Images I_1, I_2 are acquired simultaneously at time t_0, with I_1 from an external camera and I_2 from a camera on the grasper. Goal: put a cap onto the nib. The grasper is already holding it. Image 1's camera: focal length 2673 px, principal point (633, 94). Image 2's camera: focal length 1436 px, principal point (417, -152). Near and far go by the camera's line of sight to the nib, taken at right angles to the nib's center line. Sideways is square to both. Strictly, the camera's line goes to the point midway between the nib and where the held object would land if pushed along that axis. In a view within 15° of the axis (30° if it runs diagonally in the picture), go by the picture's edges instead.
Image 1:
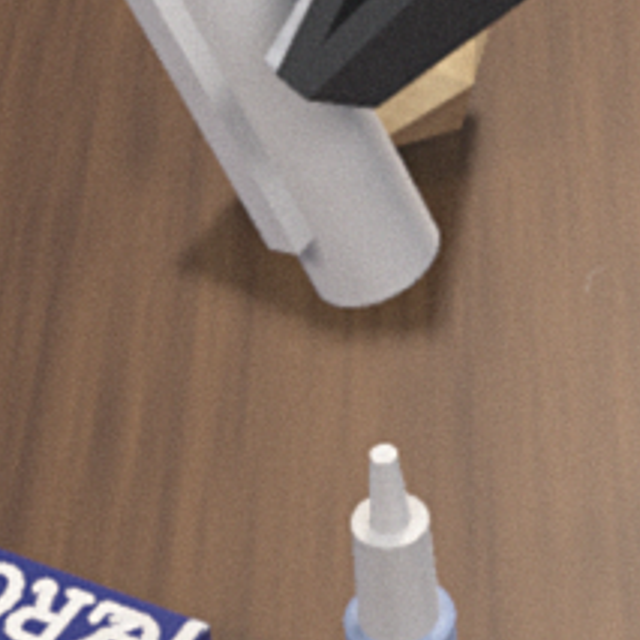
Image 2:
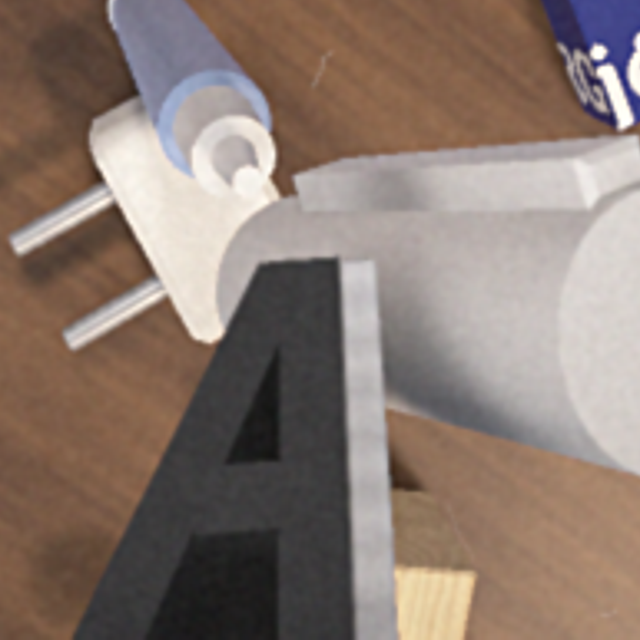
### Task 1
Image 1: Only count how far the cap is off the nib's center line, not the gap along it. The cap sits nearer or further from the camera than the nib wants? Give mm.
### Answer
Further, 1.1 mm.
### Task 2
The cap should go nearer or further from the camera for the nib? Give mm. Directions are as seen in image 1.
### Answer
Nearer, 1.1 mm.
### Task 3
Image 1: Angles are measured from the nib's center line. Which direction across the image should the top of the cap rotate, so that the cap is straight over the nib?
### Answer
Right
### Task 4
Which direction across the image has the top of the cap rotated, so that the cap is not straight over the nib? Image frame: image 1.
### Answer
Left
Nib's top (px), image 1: (383, 454)
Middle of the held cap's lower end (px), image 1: (378, 261)
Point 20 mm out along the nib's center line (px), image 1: (369, 310)
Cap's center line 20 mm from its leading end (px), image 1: (296, 110)
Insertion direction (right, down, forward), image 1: [0.01, 0.80, 0.60]
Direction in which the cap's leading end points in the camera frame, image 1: [0.34, 0.75, 0.57]
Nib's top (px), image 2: (247, 181)
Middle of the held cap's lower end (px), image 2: (298, 286)
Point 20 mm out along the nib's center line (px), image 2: (284, 243)
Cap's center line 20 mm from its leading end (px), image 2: (420, 300)
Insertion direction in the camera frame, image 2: [-0.26, -0.02, 0.97]
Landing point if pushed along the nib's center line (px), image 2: (249, 200)
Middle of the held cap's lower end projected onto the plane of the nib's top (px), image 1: (395, 445)
